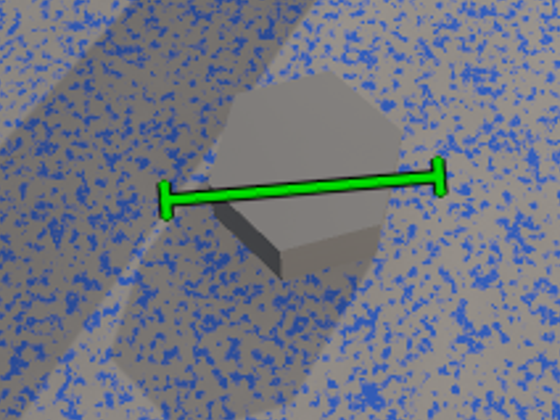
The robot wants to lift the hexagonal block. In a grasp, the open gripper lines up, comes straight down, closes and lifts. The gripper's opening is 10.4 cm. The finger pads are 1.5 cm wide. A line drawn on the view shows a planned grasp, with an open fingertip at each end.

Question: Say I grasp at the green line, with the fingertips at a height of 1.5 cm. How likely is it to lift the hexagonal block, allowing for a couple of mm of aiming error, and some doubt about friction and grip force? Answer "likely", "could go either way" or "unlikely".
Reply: likely
